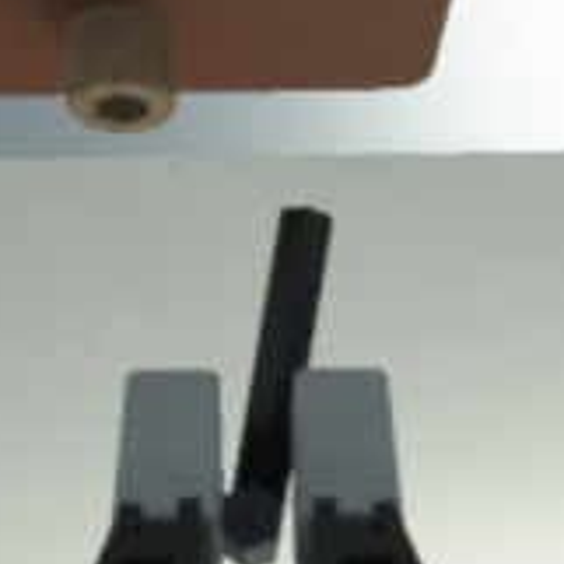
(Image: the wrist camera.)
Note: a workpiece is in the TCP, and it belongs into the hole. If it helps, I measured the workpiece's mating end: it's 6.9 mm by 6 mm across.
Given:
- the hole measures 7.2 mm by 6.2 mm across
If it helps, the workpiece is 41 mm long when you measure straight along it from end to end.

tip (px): [307, 216]
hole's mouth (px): [122, 109]
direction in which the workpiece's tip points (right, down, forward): [0.16, -0.97, 0.19]
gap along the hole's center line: 12.4 mm
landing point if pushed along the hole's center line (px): [303, 115]
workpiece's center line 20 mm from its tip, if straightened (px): [313, 387]
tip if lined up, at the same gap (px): [122, 212]
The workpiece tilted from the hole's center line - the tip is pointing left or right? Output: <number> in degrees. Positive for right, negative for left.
11
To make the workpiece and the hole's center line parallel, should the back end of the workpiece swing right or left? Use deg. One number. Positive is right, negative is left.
11
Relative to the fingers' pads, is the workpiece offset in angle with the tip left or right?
right
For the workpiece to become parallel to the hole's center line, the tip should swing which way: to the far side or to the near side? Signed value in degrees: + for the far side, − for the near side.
1
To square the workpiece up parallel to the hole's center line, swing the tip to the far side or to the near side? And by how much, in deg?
far side, 1 degree
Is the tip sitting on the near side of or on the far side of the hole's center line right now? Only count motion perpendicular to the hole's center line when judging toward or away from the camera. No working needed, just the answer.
far side
